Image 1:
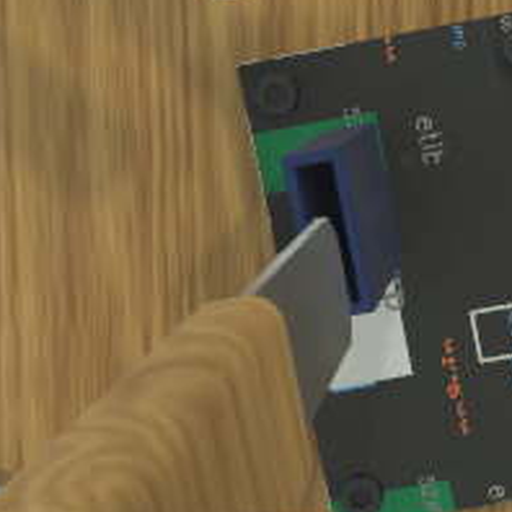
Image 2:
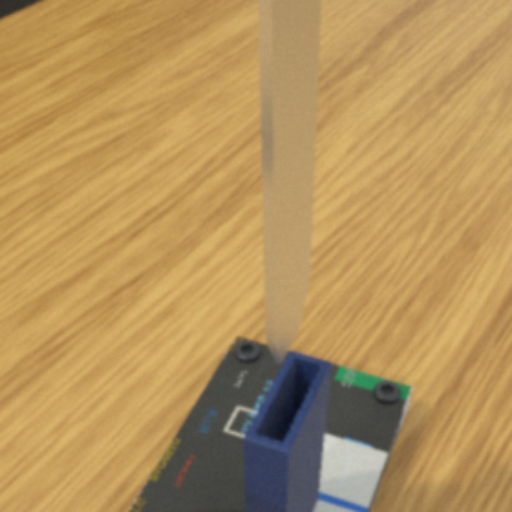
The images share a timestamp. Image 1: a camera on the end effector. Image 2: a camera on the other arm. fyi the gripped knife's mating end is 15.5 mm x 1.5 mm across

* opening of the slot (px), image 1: (327, 235)
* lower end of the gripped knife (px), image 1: (340, 271)
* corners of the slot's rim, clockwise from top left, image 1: (294, 167), (331, 160), (360, 302), (324, 309)
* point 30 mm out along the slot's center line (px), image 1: (294, 272)
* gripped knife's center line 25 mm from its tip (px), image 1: (316, 305)
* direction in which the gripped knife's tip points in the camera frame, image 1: [0.00, -0.15, 0.99]
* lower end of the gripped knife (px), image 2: (288, 345)
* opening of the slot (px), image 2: (289, 397)
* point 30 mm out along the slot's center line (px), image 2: (295, 255)
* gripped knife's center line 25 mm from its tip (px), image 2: (289, 219)
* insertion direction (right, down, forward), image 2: [-0.03, 0.65, 0.76]
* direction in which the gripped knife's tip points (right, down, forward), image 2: [-0.01, 0.65, 0.76]
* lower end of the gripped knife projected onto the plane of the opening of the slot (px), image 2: (287, 379)
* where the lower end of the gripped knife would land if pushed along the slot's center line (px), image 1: (348, 261)

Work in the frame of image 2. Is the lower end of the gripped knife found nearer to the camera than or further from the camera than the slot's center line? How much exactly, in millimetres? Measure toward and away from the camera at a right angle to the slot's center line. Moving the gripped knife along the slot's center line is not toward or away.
4 mm further

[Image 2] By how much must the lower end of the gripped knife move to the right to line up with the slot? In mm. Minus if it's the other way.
1

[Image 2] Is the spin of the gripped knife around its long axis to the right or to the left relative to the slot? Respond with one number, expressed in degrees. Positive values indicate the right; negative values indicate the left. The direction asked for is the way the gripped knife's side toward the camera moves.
-1

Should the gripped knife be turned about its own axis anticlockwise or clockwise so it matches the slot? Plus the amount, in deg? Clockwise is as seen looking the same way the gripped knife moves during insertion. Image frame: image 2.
1 deg anticlockwise

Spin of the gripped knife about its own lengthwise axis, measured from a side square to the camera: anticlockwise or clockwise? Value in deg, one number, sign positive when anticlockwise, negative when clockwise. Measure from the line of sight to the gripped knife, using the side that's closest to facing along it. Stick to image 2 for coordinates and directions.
-21

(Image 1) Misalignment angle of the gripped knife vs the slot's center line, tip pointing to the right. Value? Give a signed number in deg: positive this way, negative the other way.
-1

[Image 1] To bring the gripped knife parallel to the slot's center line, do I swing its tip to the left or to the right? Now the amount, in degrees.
1 deg right

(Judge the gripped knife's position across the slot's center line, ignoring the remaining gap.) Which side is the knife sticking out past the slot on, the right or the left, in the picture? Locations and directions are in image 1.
right

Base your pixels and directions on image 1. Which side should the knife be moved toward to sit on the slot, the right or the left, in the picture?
left
